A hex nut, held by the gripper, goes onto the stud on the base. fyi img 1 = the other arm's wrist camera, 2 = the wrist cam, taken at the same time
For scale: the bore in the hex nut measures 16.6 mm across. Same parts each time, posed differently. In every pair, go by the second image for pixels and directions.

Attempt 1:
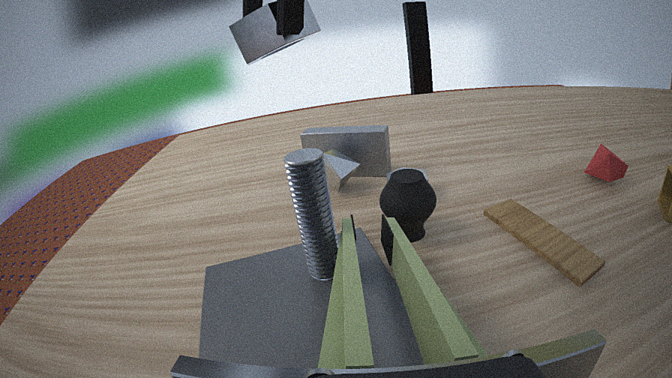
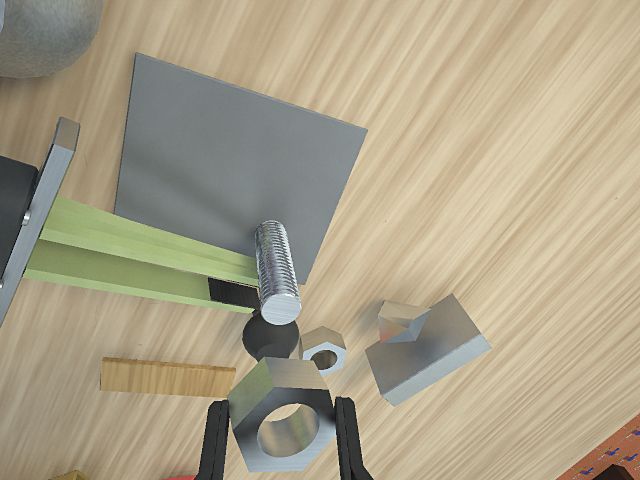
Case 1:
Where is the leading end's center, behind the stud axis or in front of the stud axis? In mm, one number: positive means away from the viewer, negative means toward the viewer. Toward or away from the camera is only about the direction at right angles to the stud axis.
-3.0
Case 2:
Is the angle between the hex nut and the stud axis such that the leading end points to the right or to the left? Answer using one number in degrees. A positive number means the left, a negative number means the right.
9.2
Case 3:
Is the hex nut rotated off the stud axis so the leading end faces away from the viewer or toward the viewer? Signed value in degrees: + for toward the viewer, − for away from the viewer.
-11.9
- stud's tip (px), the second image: (281, 310)
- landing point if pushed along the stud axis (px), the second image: (268, 305)
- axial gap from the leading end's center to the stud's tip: 40.8 mm

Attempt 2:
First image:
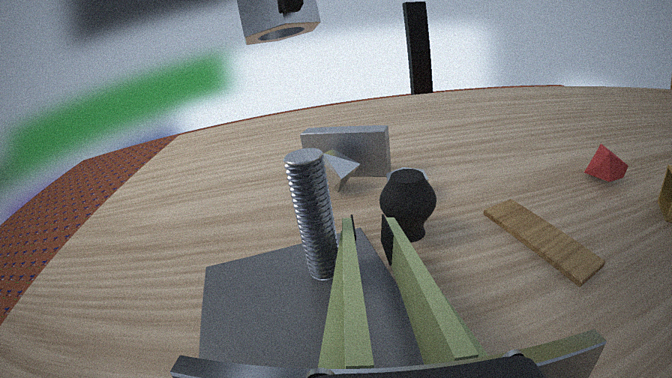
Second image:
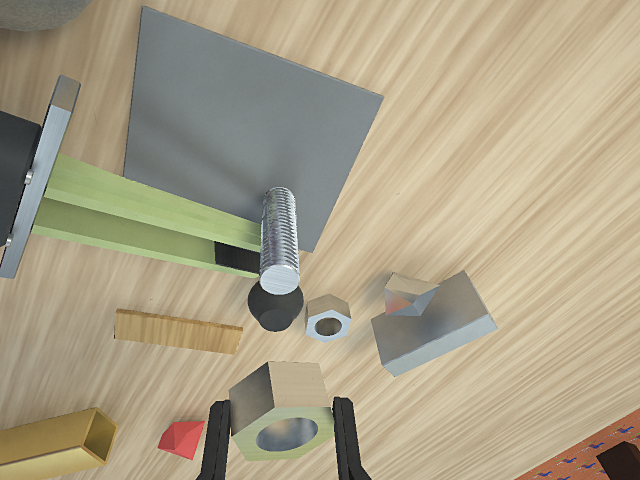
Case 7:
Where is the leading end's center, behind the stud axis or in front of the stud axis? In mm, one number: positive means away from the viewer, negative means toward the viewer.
0.0
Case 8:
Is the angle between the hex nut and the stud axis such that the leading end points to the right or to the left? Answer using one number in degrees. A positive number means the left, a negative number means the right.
8.2
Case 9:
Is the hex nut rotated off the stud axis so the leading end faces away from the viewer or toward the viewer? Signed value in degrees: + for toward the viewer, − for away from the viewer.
0.8
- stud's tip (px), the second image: (279, 280)
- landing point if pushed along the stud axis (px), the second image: (279, 280)
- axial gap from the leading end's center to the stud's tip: 46.1 mm

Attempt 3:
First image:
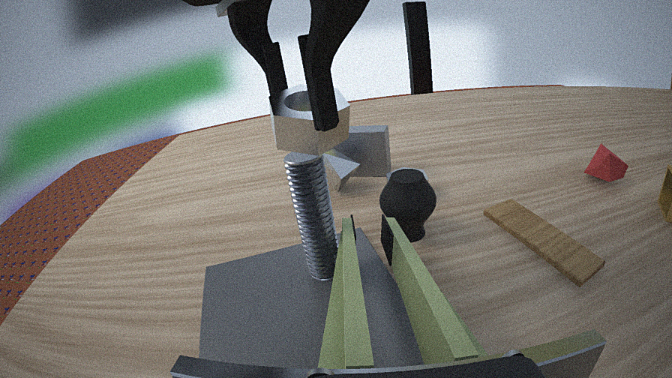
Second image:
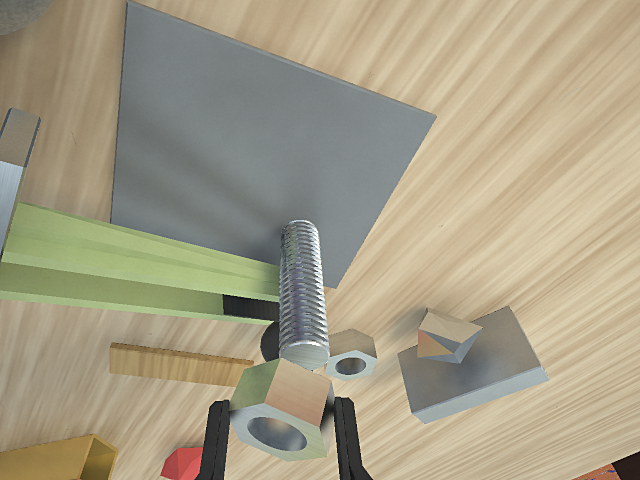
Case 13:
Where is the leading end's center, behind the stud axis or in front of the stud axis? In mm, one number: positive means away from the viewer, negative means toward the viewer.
2.1
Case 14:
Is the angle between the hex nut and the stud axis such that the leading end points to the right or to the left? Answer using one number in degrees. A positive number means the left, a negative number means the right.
-17.5
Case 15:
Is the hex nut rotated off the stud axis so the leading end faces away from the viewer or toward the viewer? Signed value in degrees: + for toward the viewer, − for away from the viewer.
-1.8
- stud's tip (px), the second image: (304, 358)
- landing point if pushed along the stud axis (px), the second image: (291, 362)
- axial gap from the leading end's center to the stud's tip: 8.7 mm

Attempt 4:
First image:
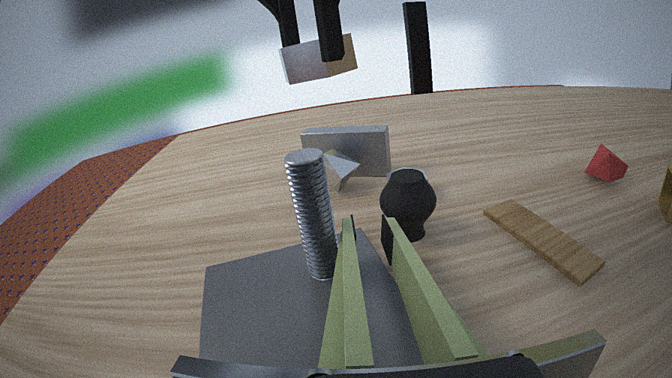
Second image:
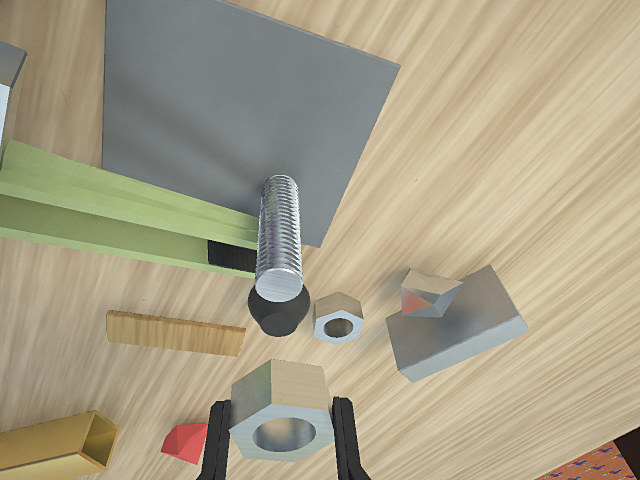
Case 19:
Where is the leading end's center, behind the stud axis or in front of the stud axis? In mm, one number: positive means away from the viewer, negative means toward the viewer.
13.6
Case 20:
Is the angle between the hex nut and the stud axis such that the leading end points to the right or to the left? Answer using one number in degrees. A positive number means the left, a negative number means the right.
2.1
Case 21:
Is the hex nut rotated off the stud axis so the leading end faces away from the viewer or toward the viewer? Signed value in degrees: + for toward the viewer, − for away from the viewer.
-3.5
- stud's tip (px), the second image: (278, 286)
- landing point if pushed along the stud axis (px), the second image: (283, 314)
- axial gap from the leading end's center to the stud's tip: 28.2 mm

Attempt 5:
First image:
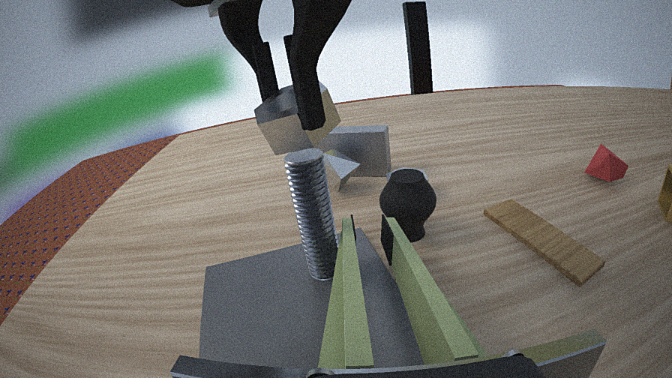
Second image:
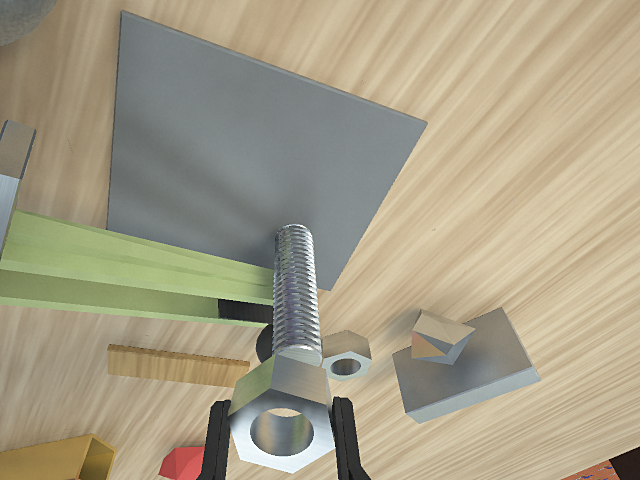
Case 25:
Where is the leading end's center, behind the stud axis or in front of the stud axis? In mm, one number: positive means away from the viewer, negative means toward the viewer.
0.7
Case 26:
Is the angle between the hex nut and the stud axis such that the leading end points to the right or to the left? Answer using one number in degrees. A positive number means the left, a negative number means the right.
-4.3
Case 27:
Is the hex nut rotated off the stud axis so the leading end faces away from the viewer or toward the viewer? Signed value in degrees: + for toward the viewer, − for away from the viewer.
-18.8
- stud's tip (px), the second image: (297, 361)
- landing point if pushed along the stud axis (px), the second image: (286, 363)
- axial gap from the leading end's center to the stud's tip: 10.3 mm
